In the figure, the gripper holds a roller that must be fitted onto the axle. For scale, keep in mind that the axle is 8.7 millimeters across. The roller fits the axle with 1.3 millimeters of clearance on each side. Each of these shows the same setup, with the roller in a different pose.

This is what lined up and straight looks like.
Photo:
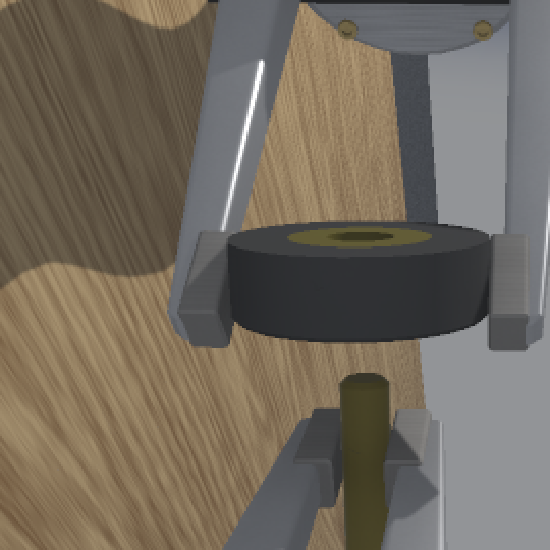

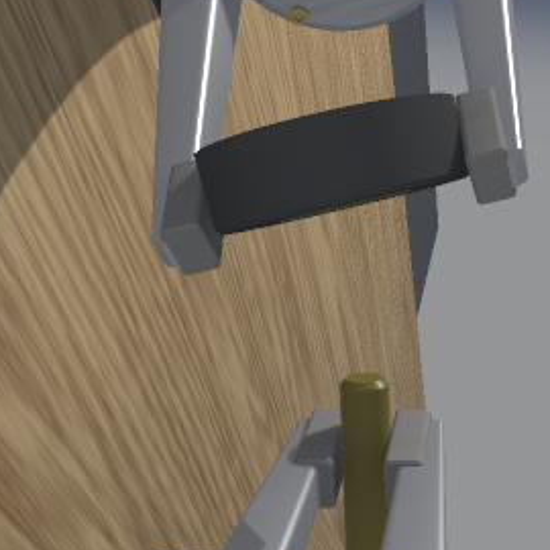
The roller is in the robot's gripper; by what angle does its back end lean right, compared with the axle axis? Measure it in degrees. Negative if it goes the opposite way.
-13
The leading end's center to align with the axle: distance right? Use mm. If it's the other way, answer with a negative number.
+2.2
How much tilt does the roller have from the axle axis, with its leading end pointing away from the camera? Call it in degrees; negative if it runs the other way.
-8
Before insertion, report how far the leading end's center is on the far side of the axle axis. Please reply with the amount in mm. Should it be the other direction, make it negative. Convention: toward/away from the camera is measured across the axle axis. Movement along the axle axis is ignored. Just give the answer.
+1.5
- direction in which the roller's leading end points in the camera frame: [0.23, 0.96, 0.16]

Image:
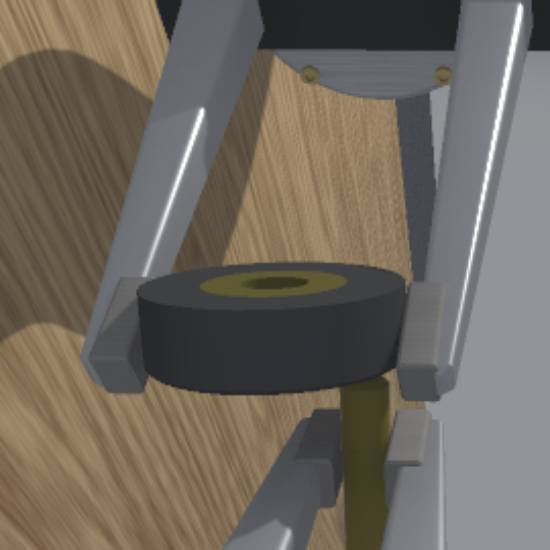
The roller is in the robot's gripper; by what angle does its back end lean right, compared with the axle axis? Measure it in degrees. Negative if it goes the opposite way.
0
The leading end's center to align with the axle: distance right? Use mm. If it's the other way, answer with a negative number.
+14.3
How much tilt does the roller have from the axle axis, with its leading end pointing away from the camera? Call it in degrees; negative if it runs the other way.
0
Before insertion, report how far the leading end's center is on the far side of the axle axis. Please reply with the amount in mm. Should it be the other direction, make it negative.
-0.7
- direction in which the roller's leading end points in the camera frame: [0.00, 0.96, 0.26]

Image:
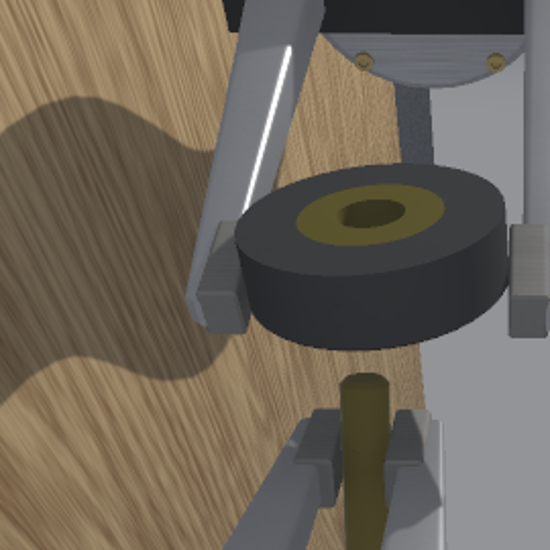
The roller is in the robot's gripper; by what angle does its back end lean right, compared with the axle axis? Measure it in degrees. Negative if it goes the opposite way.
-6
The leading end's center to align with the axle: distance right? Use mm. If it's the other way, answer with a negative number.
-3.3
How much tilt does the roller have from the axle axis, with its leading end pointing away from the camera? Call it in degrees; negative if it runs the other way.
+17
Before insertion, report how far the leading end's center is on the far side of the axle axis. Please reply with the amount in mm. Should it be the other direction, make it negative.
-2.0
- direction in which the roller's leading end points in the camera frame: [0.07, 0.84, 0.54]

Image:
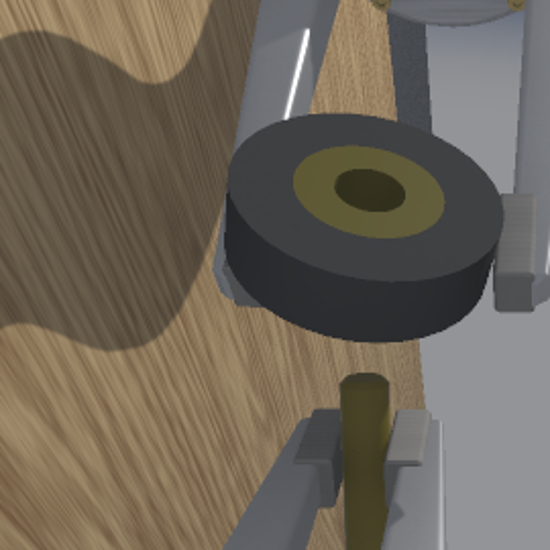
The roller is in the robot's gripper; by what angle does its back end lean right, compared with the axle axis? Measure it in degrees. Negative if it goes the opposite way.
+9
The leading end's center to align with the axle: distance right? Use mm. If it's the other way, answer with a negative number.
+0.4
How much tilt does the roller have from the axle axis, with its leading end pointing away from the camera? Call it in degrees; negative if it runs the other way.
+30
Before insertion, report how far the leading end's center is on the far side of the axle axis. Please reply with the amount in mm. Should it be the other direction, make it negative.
-1.8
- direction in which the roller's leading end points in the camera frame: [-0.23, 0.69, 0.68]

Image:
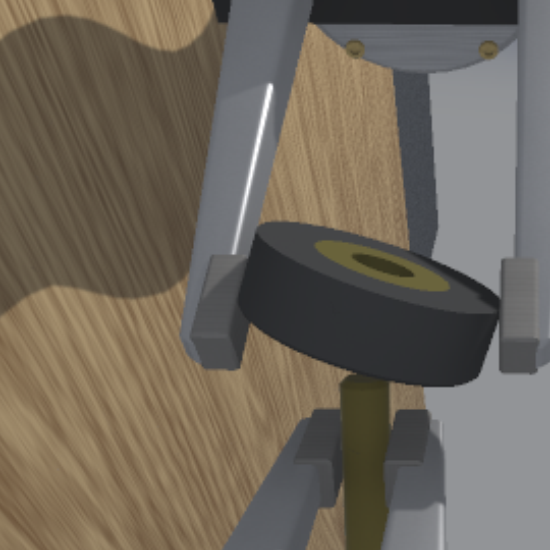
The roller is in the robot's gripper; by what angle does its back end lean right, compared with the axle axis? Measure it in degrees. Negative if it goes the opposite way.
+18
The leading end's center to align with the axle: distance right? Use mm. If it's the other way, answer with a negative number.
+0.4
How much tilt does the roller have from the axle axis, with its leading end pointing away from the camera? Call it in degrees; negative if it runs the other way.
+3
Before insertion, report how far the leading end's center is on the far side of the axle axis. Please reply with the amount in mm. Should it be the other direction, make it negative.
+1.9
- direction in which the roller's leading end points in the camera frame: [-0.32, 0.91, 0.26]

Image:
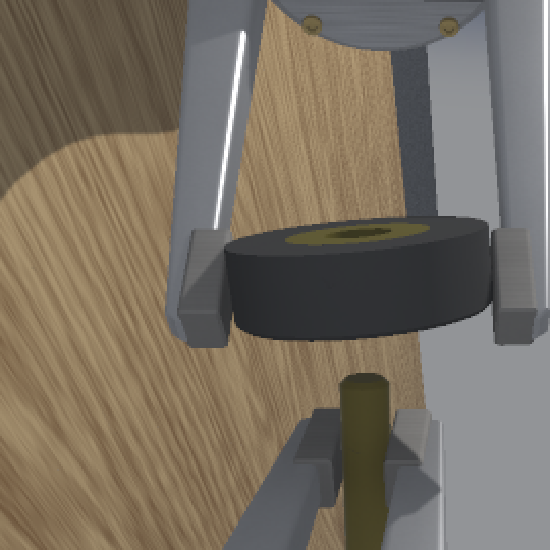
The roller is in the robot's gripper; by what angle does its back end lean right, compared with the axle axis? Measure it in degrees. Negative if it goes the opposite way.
-4
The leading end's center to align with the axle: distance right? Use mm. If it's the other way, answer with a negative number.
-0.6
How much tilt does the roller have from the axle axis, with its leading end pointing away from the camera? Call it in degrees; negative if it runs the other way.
-1
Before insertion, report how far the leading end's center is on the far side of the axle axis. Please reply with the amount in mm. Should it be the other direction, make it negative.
-1.4
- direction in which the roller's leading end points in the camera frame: [0.07, 0.96, 0.26]

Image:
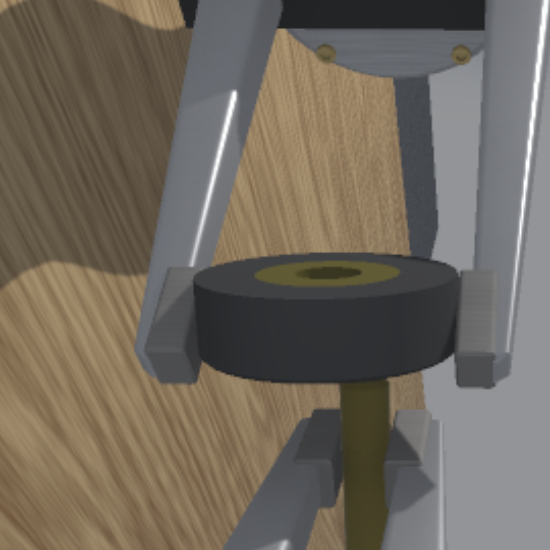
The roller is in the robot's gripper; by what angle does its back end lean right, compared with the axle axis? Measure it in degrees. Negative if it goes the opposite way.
0
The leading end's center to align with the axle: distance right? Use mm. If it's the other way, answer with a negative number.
+5.5
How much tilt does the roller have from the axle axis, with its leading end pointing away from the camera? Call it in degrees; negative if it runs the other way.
0
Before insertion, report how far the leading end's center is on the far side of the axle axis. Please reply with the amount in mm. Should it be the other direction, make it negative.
-0.9
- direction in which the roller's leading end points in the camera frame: [-0.01, 0.96, 0.27]
